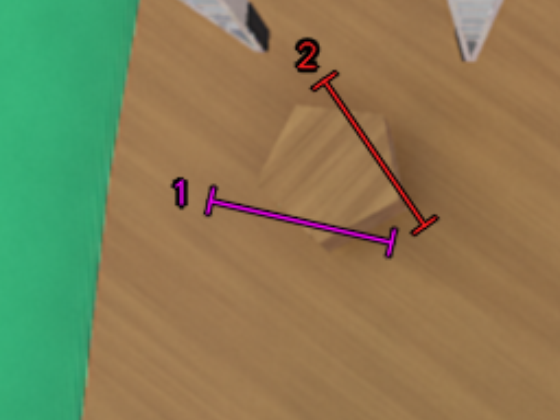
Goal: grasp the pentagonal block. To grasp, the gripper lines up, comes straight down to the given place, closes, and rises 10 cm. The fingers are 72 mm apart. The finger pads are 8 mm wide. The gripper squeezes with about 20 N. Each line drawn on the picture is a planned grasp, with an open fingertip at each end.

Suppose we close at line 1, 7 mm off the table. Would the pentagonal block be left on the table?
Yes
